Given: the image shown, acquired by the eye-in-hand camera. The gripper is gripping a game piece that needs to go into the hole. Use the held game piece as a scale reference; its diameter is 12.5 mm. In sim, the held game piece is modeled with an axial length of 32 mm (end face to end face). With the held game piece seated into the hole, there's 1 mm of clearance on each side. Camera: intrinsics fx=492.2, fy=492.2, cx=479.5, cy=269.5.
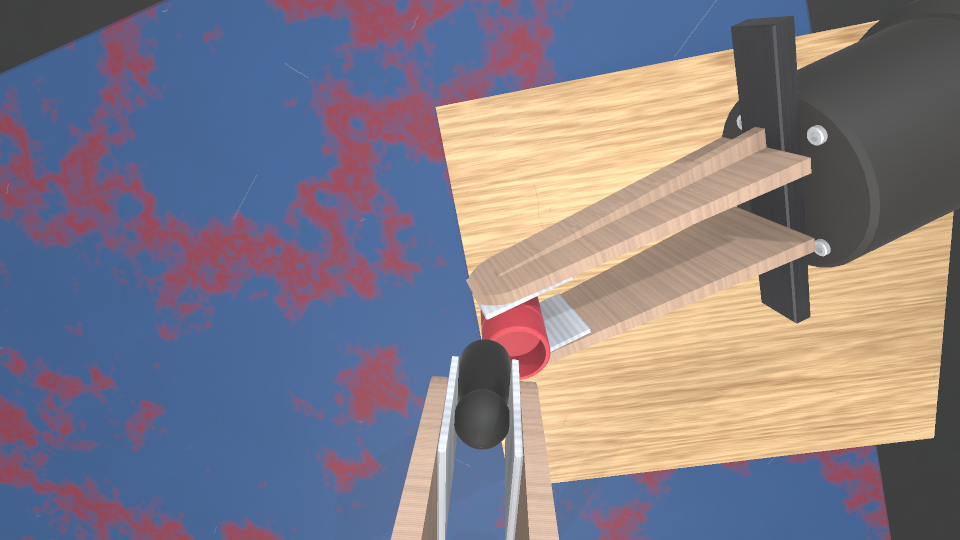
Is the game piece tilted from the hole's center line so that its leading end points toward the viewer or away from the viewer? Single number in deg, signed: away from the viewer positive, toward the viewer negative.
15
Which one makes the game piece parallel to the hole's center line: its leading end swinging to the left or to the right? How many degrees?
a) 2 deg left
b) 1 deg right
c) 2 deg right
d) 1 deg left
a
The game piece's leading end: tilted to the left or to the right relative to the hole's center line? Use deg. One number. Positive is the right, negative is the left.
2
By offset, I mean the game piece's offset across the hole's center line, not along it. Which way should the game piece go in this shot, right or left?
It should go right.
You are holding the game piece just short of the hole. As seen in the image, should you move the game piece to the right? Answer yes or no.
Yes
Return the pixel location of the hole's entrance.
x=516, y=355
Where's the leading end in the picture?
x=485, y=362
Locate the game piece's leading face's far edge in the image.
x=487, y=383
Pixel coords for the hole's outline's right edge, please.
x=545, y=352
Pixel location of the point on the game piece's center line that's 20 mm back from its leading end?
x=482, y=403
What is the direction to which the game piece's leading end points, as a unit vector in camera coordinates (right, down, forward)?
[0.03, -0.24, 0.97]
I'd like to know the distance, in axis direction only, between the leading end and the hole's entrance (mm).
2
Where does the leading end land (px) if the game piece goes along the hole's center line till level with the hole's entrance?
x=484, y=357
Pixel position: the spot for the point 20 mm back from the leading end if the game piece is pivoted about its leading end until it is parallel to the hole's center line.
x=488, y=424
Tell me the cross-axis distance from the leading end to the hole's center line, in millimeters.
8
